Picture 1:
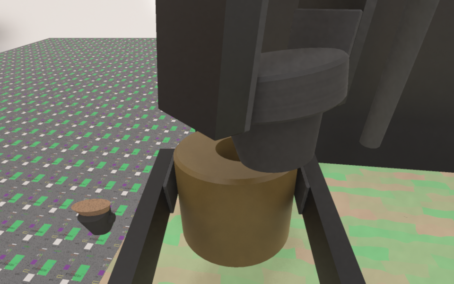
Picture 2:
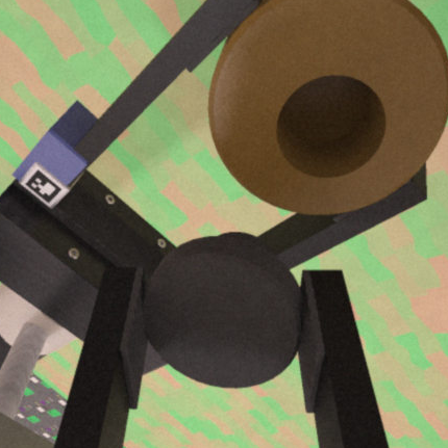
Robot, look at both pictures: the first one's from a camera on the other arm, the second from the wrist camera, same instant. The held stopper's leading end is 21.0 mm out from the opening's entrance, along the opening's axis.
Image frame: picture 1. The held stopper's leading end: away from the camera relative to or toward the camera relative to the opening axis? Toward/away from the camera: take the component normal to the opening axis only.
Toward
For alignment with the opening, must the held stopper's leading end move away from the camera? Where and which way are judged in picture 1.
Yes
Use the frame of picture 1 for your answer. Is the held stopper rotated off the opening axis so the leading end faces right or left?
Right
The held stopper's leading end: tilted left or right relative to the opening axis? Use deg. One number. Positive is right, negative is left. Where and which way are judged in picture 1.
8
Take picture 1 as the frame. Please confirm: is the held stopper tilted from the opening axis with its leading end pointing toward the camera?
No
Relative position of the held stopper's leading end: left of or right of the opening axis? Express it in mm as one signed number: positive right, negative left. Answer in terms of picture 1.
13.9
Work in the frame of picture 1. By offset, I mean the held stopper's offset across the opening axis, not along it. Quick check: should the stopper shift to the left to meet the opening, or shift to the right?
It should shift to the left.
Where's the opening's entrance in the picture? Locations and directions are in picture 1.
(243, 147)
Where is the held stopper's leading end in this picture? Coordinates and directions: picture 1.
(275, 151)
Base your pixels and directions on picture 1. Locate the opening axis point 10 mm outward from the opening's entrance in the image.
(243, 131)
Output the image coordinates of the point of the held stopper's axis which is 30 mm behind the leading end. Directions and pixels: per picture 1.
(268, 66)
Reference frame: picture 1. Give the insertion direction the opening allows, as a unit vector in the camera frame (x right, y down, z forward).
[0.01, 0.90, 0.43]
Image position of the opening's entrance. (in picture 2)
(330, 129)
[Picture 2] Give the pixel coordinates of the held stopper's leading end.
(239, 269)
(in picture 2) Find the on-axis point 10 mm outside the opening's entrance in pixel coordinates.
(332, 142)
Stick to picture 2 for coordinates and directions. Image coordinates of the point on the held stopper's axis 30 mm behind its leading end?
(218, 324)
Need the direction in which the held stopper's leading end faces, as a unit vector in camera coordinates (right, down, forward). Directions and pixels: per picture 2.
[0.24, -0.48, 0.84]
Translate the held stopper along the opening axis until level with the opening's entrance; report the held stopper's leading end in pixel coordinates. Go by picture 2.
(243, 233)
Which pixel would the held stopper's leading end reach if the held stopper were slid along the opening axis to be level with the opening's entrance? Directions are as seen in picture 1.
(271, 198)
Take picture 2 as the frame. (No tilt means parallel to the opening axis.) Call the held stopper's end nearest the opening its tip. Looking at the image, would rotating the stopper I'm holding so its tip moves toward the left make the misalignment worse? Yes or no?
No
